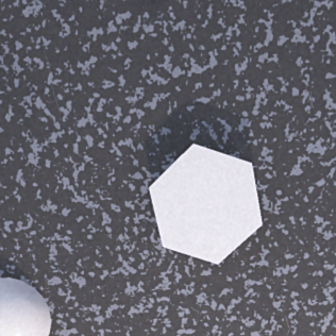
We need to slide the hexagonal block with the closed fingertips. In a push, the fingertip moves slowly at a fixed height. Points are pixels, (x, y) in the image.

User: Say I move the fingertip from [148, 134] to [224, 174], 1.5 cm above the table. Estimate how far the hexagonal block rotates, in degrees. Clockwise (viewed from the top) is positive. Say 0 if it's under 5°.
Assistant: 39
